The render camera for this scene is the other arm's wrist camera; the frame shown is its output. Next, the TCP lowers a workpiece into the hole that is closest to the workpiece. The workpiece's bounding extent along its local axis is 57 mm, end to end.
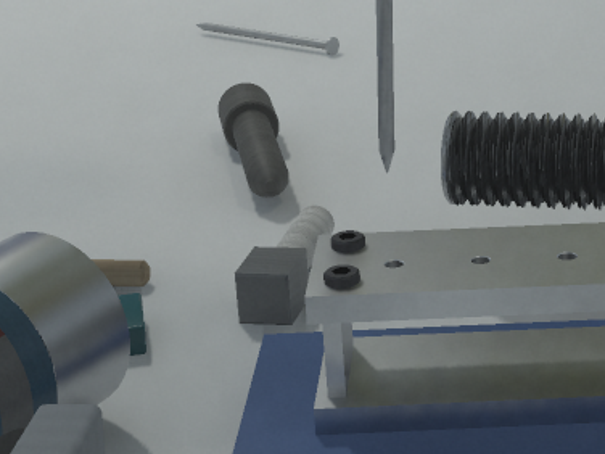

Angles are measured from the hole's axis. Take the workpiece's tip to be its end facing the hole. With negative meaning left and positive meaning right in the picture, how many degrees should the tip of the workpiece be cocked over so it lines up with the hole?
2.4°
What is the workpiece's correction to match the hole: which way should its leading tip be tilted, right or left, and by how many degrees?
Right, 2.4 degrees
